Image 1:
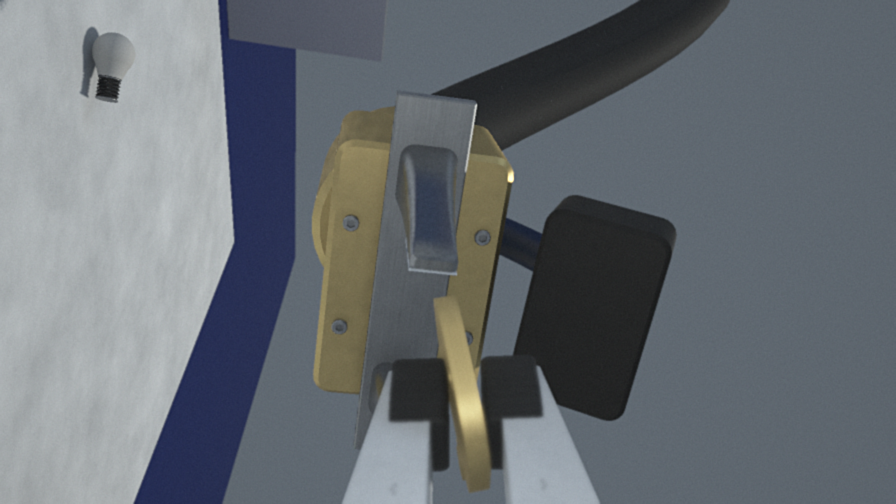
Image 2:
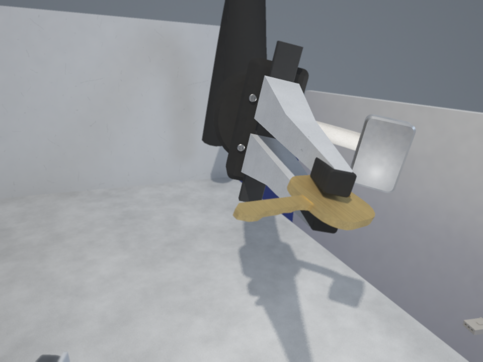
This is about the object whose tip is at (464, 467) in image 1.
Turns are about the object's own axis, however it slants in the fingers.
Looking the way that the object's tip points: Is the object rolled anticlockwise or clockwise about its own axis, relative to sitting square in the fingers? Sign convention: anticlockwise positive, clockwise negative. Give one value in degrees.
9.5

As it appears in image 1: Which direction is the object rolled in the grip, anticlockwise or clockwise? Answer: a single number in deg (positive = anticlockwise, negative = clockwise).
9.5
